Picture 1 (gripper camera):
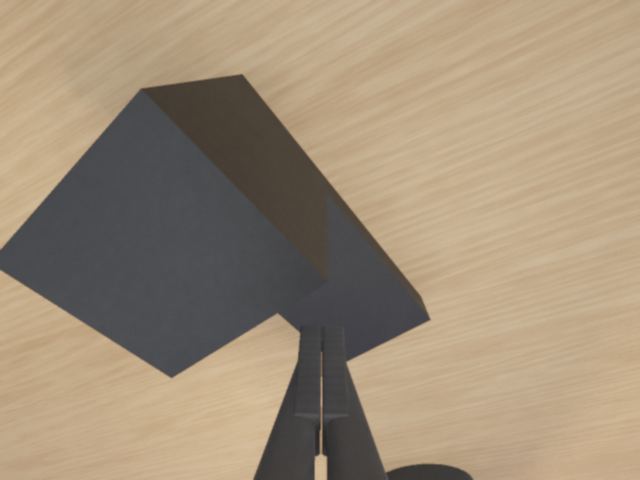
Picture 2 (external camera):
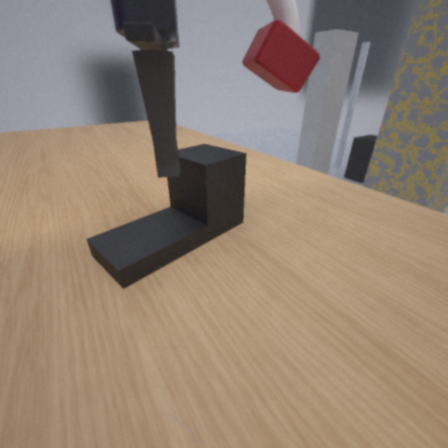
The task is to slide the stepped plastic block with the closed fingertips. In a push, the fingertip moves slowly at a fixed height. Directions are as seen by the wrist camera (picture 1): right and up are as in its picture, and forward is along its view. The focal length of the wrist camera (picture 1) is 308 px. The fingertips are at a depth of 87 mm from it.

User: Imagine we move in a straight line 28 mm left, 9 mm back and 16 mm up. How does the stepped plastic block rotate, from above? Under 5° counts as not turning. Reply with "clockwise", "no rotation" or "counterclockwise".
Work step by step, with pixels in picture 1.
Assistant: The push goes from (321, 345) to (210, 293).
In picture 1, it goes mostly left.
The center of mass is at (256, 235). Projected to the push's height, it's at (230, 302).
The push's line passes through the center of mass.
Pushing left, through the center of mass, slides it with almost no turn.
Answer: no rotation

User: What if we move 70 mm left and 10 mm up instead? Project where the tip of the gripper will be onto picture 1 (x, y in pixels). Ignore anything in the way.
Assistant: (76, 309)

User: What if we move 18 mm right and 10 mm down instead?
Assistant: (385, 379)

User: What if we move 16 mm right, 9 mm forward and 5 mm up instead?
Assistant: (373, 318)
